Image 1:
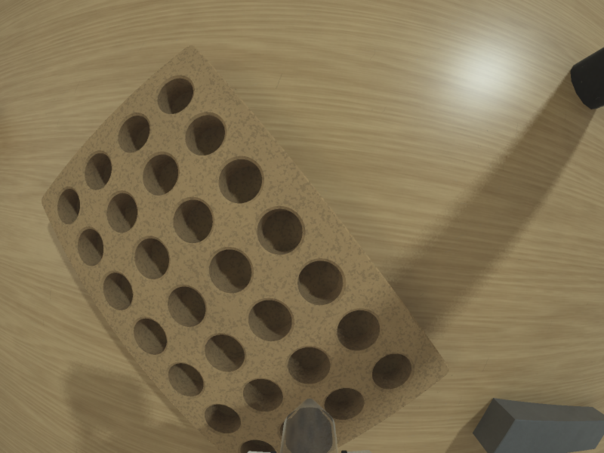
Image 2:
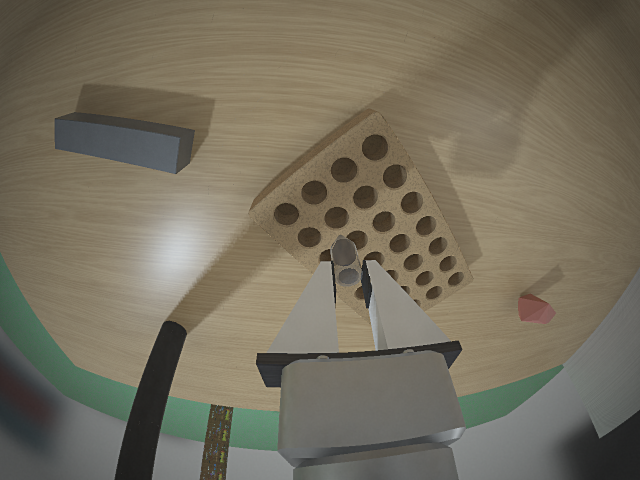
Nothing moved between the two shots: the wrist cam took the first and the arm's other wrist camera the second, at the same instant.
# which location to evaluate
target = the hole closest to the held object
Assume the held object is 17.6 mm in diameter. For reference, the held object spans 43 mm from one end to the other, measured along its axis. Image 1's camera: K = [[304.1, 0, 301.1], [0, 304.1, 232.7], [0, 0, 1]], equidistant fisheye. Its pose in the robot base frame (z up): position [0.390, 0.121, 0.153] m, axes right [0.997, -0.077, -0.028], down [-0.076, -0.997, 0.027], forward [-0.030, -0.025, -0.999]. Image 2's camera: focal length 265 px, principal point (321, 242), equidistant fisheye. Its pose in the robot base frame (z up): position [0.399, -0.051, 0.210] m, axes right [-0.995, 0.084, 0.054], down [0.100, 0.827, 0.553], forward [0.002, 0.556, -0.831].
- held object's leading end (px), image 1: (309, 402)
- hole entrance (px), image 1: (308, 367)
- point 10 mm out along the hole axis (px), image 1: (308, 377)
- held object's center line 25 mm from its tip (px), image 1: (309, 443)
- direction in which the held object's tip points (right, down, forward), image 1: [0.03, -0.03, 1.00]
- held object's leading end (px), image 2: (340, 237)
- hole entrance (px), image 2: (336, 218)
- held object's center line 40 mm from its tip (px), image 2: (347, 272)
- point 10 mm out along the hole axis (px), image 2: (338, 224)
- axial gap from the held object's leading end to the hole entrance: 30 mm
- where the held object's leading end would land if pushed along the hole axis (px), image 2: (336, 217)
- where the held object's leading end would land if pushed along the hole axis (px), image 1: (309, 369)
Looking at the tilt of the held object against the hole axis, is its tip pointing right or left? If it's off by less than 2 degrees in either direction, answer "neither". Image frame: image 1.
neither
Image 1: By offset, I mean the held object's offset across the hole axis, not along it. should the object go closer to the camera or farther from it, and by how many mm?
closer to the camera, 1 mm
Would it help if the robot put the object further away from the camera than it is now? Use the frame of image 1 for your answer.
No
